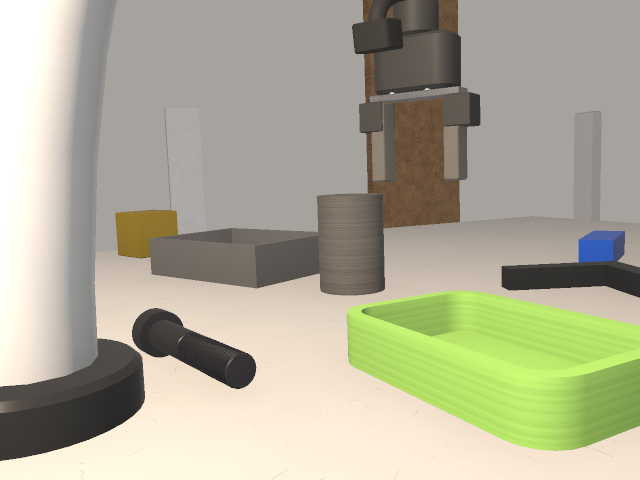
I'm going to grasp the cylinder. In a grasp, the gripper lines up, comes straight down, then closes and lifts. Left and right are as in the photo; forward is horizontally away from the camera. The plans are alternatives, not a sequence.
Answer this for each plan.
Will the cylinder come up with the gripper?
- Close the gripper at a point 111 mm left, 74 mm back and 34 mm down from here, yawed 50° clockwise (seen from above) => No.
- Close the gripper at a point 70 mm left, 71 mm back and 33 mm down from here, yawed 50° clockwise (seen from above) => Yes.
